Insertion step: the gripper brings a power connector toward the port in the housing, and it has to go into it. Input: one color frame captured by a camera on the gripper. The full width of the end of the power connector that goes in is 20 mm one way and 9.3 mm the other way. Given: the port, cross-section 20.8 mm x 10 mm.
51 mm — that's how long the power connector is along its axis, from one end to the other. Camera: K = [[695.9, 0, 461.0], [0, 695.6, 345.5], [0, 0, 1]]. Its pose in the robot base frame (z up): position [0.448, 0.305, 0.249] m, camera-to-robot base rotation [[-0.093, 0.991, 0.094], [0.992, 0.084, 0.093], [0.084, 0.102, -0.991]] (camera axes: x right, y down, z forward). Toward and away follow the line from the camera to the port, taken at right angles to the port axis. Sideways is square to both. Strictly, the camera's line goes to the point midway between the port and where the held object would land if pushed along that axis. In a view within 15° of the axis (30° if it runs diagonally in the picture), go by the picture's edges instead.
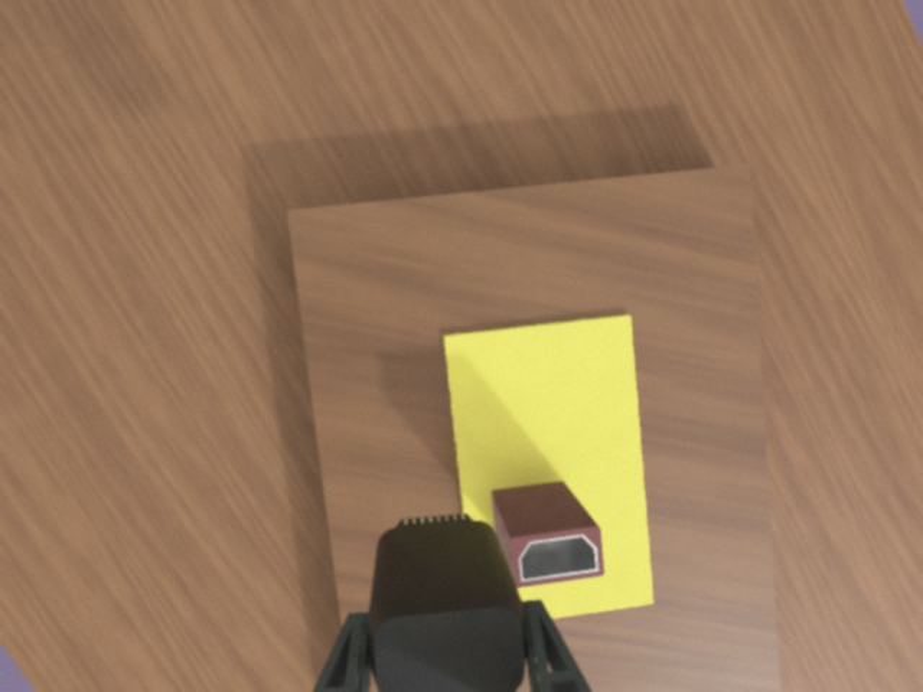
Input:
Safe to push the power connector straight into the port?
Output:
No. Swing the power connector's tail end 2 degrees further from the camera, pivoting on its tip. Twist it 2 degrees anticlockwise, as seen from its tail end. Shift the power connector 25.8 mm to the right and 32.5 mm further from the camera. Then push it straight in.
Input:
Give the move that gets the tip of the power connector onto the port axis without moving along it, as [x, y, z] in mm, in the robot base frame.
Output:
[18.2, 37.3, 0.0]
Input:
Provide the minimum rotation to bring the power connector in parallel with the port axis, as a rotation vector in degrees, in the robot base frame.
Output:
[-1, 2, 0]
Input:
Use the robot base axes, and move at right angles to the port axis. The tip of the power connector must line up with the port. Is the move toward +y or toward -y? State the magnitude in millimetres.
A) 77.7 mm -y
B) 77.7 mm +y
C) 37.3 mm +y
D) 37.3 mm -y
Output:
C
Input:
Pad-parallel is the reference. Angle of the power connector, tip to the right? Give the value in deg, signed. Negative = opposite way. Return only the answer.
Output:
-4
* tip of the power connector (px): [435, 536]
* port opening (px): [558, 557]
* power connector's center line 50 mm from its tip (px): [449, 654]
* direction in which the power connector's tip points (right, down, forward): [-0.08, -0.06, 1.00]
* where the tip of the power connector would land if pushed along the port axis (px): [428, 483]
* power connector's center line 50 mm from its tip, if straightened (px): [452, 668]
